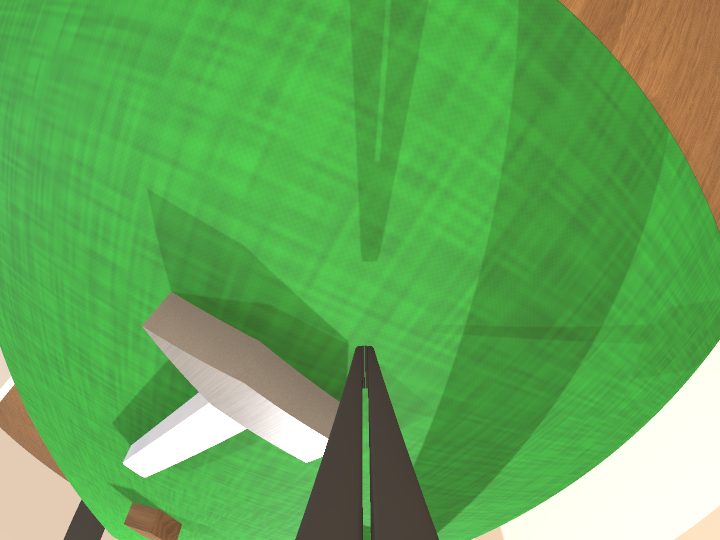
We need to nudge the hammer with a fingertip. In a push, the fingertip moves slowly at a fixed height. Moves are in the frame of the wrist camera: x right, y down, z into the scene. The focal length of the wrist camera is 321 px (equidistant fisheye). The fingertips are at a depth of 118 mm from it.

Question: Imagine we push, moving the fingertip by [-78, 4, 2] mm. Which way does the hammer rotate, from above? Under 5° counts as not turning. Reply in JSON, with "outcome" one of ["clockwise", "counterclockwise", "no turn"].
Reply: {"outcome": "counterclockwise"}

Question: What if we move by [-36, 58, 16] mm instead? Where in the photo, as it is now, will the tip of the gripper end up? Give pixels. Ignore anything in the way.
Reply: [289, 453]

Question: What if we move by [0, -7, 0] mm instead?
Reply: [365, 330]

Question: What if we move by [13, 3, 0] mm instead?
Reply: [398, 357]
